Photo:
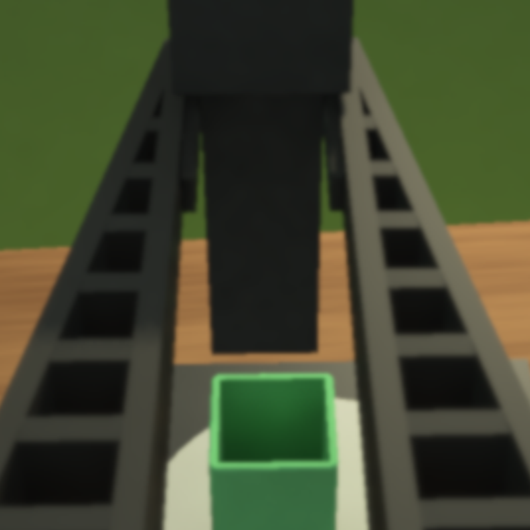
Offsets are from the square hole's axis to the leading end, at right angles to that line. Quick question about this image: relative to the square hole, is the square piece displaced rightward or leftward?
It's displaced leftward.
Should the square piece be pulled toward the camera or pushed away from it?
pushed
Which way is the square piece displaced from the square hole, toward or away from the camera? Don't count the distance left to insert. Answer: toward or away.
toward
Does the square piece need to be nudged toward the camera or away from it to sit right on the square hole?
Away from it
